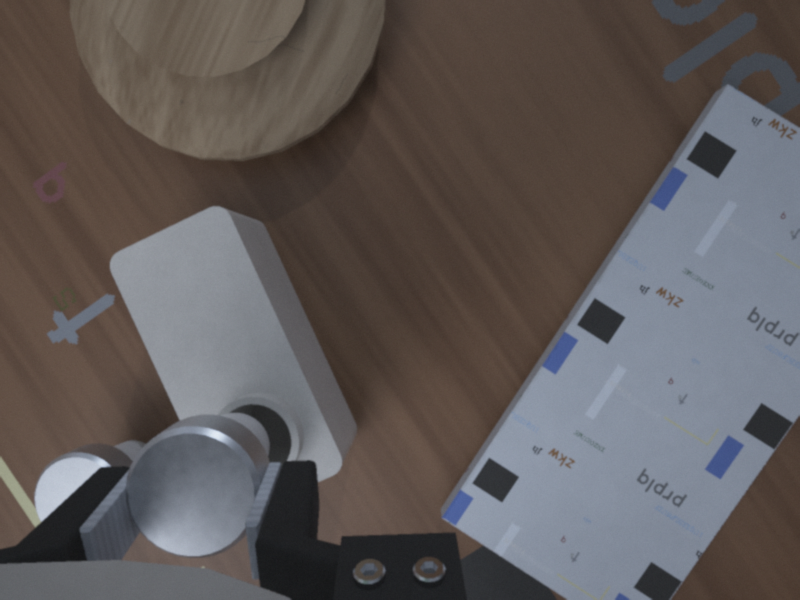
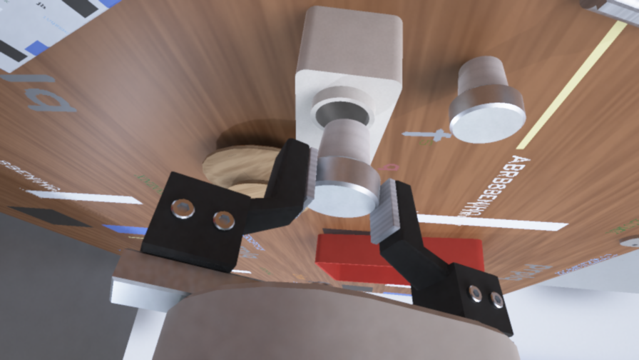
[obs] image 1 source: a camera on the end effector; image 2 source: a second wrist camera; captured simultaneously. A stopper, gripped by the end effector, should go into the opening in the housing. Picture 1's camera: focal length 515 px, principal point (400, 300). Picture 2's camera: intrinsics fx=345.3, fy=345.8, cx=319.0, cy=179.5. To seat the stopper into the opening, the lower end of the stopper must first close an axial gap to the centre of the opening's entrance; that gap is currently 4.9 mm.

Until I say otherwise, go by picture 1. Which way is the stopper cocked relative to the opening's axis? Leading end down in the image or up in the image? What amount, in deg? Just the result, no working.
Up, 1.5°
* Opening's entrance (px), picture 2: (342, 118)
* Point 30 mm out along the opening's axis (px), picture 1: (199, 492)
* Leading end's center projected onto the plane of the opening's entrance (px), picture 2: (347, 121)
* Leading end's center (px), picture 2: (346, 133)
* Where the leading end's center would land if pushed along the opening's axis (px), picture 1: (243, 439)
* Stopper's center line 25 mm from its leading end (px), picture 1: (193, 492)
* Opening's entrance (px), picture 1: (253, 442)
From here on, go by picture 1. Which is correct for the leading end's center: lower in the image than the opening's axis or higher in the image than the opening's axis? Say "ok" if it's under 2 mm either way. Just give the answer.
ok
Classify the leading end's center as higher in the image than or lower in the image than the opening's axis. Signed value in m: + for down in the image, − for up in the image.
-0.0005
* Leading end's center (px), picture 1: (235, 446)
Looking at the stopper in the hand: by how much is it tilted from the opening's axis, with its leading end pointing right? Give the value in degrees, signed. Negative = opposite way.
-3.5
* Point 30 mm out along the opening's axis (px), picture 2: (334, 199)
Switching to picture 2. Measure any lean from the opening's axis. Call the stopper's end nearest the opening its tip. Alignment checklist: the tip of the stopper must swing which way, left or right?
left
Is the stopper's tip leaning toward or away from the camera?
It's leaning away from the camera.
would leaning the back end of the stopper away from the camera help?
yes
